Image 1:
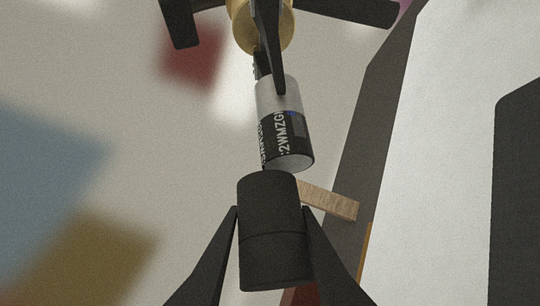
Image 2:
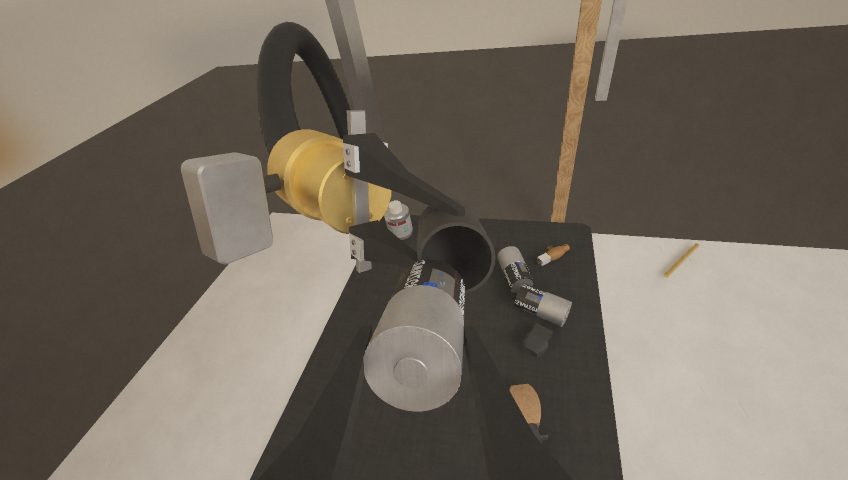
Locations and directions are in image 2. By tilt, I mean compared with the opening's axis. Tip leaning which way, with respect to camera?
Away from the camera.

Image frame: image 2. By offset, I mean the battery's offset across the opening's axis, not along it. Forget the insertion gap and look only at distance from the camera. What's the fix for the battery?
Move it toward the camera.

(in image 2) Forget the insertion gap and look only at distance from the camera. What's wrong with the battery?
Too far from the camera.

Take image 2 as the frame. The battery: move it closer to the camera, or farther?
Closer

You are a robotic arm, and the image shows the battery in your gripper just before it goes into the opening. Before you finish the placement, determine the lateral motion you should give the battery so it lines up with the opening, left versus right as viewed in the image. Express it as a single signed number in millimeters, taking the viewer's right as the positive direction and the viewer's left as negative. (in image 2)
+14.5 mm

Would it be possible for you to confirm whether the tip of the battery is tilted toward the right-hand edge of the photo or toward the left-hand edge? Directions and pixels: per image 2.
It is tilted toward the right-hand edge.

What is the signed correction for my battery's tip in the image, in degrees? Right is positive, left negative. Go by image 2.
-8°
